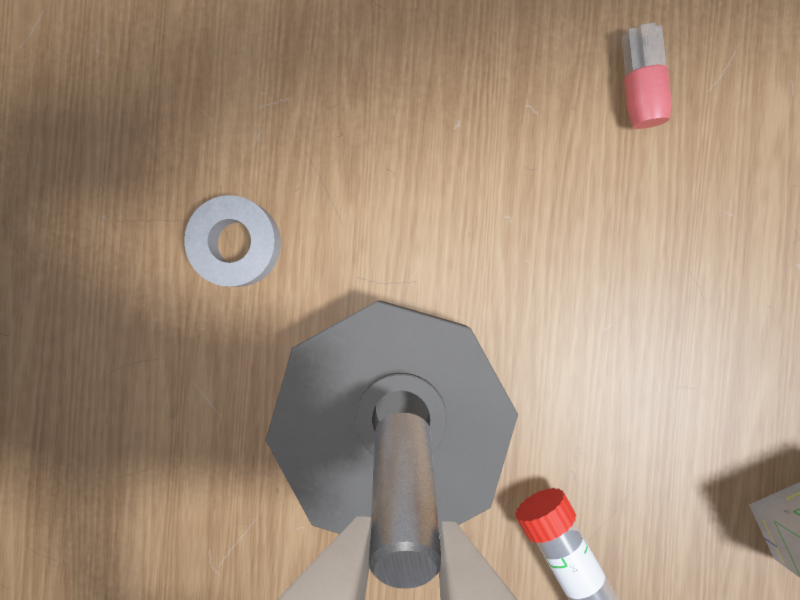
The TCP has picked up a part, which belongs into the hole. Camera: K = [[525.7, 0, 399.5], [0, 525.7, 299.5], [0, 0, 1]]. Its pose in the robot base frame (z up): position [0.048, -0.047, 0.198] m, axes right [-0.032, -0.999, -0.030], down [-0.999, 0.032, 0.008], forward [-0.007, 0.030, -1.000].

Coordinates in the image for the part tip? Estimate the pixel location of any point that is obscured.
(402, 430)

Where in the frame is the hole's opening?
(401, 419)

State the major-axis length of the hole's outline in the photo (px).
58 px

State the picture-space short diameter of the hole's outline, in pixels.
58 px

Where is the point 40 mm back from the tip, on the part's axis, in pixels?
(405, 551)

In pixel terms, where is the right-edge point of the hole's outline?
(430, 419)

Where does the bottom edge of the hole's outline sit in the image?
(401, 448)

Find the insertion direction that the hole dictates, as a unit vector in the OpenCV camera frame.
[0.03, -0.01, 1.00]

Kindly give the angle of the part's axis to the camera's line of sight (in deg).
44°

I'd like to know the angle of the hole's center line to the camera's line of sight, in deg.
13°

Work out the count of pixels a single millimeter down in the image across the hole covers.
3.0

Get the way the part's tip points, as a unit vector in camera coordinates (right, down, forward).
[-0.01, -0.50, 0.87]

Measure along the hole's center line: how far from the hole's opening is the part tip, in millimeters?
Hard to tell from nearly end-on: about 9 to 28 mm. A look from the side would help.

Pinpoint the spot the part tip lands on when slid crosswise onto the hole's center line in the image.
(399, 432)

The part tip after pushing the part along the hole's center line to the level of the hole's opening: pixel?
(404, 418)

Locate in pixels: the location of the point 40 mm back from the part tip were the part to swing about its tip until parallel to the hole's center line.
(398, 476)

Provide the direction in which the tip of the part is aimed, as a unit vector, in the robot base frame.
[0.49, 0.02, -0.87]

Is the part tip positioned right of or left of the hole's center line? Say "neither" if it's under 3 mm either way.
neither

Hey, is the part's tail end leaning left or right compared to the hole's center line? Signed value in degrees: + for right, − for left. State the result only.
2

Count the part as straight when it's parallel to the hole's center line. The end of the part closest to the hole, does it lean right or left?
It leans left.

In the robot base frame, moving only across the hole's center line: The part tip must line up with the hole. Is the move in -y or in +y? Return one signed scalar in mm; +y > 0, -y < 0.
1.0

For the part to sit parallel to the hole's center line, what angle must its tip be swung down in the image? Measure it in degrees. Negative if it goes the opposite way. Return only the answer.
29

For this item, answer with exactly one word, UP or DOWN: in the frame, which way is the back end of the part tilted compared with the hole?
DOWN

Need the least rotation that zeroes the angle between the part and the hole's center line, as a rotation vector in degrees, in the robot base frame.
[-1, 29, 0]

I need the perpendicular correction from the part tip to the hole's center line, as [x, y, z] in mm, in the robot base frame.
[-0.4, 1.0, 0.0]

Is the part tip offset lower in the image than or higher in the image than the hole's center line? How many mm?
Higher, 0.5 mm

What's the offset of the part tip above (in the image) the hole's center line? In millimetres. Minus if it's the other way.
0.5
